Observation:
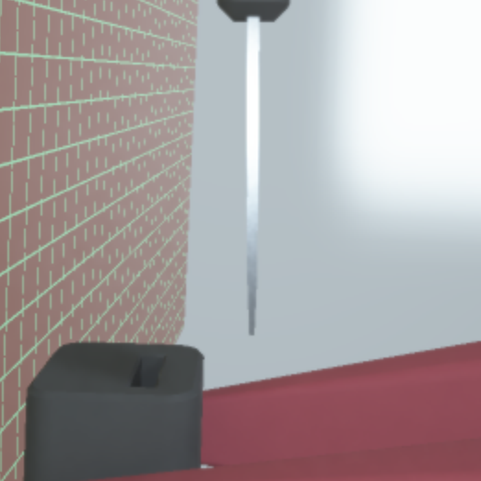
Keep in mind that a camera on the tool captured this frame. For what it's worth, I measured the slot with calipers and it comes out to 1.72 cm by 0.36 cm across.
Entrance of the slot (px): [147, 369]
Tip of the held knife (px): [251, 320]
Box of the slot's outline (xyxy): [128, 353, 164, 386]
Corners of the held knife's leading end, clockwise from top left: [249, 307], [254, 307], [254, 335], [249, 335]
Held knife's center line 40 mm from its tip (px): [253, 30]
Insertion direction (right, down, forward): [-0.03, 1.00, -0.02]
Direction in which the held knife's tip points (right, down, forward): [0.00, 1.00, 0.02]
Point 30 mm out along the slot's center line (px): [154, 168]
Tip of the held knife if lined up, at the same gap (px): [149, 299]
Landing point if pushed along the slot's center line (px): [249, 396]

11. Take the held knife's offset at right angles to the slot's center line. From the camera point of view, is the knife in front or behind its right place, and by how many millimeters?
In front, 12.1 mm

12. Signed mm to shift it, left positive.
14.7 mm

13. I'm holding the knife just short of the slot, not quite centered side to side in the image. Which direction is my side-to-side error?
Rightward.

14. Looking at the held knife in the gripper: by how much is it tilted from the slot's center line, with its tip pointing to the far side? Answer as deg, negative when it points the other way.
2

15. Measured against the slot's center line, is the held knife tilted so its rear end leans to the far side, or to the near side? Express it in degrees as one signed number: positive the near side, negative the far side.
2

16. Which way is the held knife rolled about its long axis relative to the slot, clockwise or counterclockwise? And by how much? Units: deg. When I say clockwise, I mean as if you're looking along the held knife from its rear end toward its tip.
Clockwise, 1°
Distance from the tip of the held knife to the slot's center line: 19.1 mm
